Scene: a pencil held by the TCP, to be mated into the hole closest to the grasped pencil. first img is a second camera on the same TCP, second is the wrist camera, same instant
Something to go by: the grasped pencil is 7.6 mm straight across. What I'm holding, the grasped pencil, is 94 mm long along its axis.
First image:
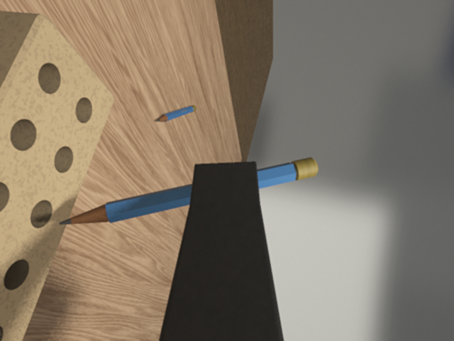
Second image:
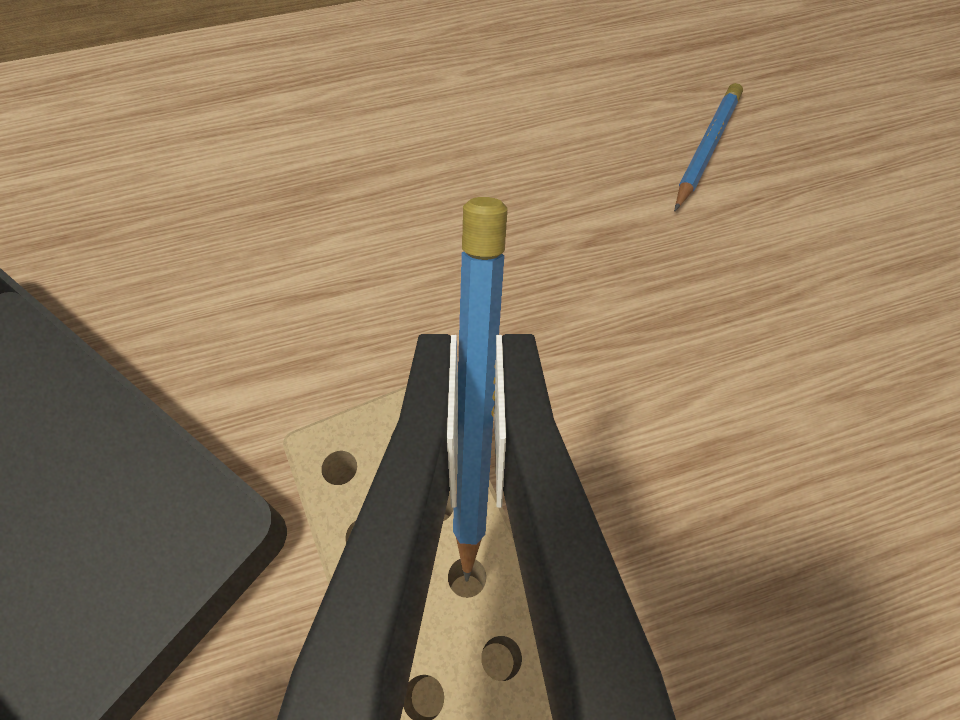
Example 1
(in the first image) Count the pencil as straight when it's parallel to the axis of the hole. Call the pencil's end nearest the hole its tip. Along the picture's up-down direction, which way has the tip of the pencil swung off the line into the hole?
Downward

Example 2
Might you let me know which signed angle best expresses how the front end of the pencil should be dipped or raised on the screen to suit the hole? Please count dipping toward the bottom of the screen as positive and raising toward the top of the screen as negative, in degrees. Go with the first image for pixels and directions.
-27°

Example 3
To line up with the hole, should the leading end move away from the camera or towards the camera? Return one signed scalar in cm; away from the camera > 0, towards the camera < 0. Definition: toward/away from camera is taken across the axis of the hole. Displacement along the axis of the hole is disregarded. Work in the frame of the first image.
0.10

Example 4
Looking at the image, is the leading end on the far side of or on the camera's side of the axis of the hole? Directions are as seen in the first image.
Camera's side

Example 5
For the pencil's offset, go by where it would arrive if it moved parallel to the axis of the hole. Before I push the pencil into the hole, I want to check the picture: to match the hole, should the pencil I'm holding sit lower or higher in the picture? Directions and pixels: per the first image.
higher

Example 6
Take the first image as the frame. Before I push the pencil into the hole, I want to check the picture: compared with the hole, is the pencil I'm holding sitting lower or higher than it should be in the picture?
lower

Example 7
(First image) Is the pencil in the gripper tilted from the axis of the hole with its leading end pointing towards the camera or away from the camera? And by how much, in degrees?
17° towards
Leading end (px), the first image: [59, 223]
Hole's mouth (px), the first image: [41, 214]
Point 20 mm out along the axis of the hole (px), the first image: [92, 225]
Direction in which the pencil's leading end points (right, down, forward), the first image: [-0.96, 0.21, -0.18]
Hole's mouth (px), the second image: [467, 577]
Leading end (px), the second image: [466, 580]
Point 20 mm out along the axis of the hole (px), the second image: [467, 563]
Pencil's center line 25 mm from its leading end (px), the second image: [470, 503]
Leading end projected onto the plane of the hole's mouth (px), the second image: [466, 585]
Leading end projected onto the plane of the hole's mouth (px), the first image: [37, 218]

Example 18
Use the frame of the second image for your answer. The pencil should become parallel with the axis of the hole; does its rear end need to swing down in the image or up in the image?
Down

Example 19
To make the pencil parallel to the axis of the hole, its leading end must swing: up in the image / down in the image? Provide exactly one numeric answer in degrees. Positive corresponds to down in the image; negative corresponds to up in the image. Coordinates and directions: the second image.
-32

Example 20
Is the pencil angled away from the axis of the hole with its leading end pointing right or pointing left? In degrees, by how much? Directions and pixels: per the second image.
2° left

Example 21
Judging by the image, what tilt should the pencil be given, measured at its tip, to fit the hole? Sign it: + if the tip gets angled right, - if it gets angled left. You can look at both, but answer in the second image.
2°
